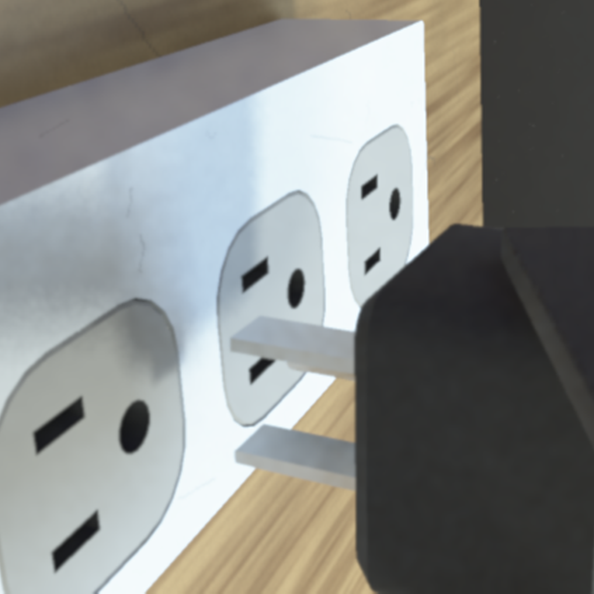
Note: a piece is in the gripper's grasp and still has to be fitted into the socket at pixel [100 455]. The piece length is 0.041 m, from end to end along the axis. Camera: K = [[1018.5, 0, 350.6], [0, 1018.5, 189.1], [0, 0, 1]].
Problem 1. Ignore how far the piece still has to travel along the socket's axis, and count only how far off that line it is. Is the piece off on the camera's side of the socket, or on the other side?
the other side

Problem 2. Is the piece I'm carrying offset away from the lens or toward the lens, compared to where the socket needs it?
It's offset away from the lens.

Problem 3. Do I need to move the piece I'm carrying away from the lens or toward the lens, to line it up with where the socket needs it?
I need to move it toward the lens.

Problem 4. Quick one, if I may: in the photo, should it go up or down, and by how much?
Down, 11.8 mm

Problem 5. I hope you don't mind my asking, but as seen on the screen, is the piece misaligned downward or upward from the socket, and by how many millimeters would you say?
Upward, 11.8 mm

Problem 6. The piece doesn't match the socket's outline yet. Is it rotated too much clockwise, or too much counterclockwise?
It's rotated too much clockwise.

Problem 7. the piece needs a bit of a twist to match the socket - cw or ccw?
ccw

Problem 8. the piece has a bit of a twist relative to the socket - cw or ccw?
cw
